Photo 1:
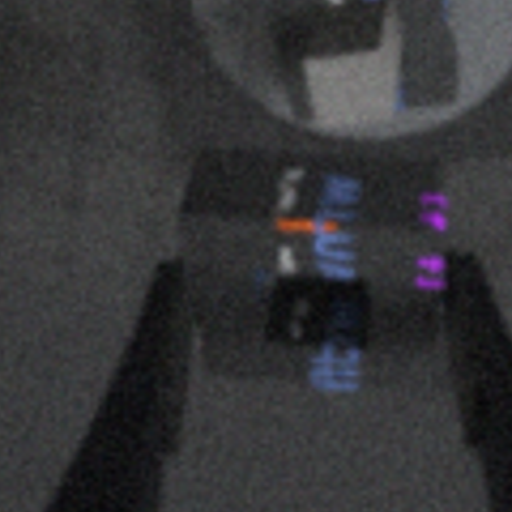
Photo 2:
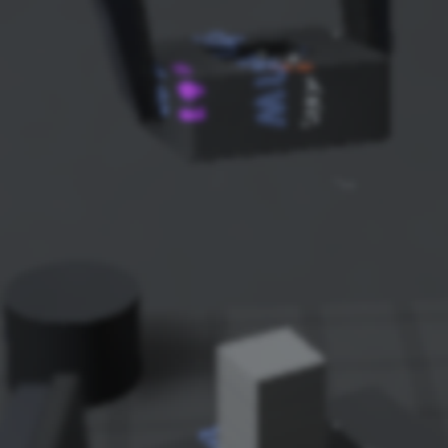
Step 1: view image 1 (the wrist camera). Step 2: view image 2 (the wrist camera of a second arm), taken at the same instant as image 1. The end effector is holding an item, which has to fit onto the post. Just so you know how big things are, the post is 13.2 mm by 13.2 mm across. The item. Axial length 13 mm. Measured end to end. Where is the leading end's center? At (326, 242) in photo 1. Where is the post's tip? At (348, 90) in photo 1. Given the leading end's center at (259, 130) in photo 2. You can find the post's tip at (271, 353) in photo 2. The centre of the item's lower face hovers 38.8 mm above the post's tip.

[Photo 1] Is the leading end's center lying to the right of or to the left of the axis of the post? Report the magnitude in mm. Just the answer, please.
right, 1.6 mm
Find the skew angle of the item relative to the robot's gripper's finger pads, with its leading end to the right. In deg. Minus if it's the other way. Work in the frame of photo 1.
10
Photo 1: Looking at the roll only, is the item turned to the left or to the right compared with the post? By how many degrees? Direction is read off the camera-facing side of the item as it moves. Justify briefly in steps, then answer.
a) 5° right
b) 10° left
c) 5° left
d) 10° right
Across its leading end, its midline runs from (211, 233) to (445, 249)
Matched to the post, that would run from (215, 247) to (444, 235)
So it's rolled about 10° to the right
Answer: d
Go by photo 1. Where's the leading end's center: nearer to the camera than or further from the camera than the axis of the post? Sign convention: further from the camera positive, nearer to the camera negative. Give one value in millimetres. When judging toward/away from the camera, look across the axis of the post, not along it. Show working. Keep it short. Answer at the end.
Photo 1: leading end at (326, 242), post at (348, 90)
Photo 2: leading end at (259, 130), post at (271, 353)
Let g be the gap along the axis, d the offset away from photo 1's camera, and s the offset to the right in photo 1
s ≈ 1.6 mm
In photo 1 it looks 21.7 mm out along the axis: 0.47 g + 0.88 d - 0.01 s = 21.7
In photo 2 it looks 35.7 mm out along the axis: 0.88 g + 0.48 d - 0.06 s = 35.7
Solving: g = 38.4 mm, d = 4.2 mm
Answer: 4.2
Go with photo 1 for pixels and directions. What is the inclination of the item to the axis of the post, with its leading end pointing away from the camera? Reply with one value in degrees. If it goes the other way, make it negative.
-10
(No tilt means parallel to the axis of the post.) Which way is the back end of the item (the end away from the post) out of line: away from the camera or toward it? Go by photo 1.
Away from the camera
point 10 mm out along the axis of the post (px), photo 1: (342, 118)
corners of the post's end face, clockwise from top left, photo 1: (303, 60), (379, 51), (392, 119), (318, 128)
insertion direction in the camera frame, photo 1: [0.14, -0.46, 0.88]
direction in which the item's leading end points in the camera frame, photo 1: [0.16, -0.60, 0.78]
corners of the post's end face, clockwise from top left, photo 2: (218, 346), (287, 328), (326, 360), (255, 380)
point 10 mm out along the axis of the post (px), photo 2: (272, 300)
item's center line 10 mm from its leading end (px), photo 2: (257, 69)
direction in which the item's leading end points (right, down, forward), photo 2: [0.01, 0.98, 0.18]
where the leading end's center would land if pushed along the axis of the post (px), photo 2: (259, 343)
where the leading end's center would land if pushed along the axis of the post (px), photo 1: (353, 111)
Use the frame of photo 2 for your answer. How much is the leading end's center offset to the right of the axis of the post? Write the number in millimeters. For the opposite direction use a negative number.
-2.1
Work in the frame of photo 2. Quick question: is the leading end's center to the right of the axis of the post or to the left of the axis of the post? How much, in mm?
left, 2.1 mm
